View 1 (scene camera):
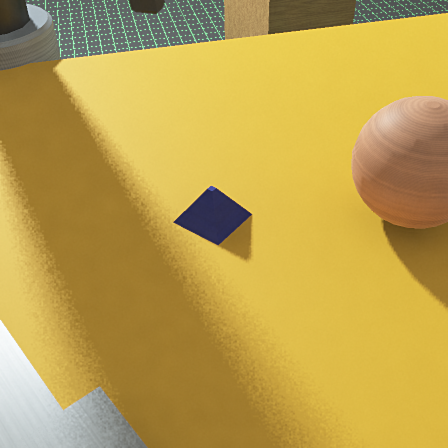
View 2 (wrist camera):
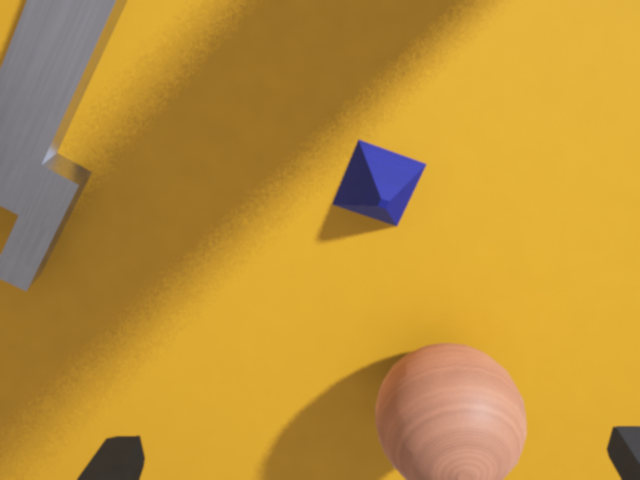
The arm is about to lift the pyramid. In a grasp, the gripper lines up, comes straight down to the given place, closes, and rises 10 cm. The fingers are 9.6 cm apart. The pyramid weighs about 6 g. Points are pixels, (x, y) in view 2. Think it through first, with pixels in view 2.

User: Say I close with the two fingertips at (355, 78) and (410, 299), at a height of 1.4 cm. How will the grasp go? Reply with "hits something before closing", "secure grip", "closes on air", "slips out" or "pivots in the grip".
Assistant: Way in: clear.
The fingers overlap it by 0.6 cm from their tips.
They meet a corner or a slope.
That's too steep for friction to hold.
Answer: slips out
